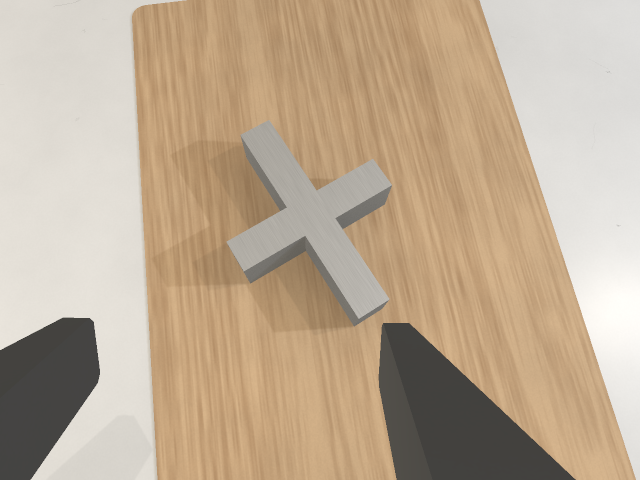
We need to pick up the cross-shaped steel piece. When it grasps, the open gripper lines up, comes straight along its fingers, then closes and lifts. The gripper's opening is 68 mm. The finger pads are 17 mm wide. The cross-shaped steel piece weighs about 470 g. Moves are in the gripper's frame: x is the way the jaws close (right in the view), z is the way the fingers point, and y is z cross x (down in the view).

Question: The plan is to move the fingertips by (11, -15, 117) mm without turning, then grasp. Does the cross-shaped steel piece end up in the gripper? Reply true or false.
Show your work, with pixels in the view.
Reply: Open fingertips: (226, 191) and (374, 194)
Their height above the table: 19 mm
Way in: a finger hits the cross-shaped steel piece at (375, 194).
Answer: false

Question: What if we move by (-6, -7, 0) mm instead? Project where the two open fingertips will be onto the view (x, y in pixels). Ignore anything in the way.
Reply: (66, 320) and (354, 325)

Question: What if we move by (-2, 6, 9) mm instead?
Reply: (105, 352) and (365, 356)

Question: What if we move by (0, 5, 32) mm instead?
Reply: (144, 310) and (366, 314)

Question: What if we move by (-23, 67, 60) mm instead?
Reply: (122, 421) and (293, 423)

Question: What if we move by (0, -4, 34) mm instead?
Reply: (143, 278) and (367, 282)

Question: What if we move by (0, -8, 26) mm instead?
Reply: (132, 278) and (370, 282)

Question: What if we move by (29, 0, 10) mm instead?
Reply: (225, 329) and (485, 333)
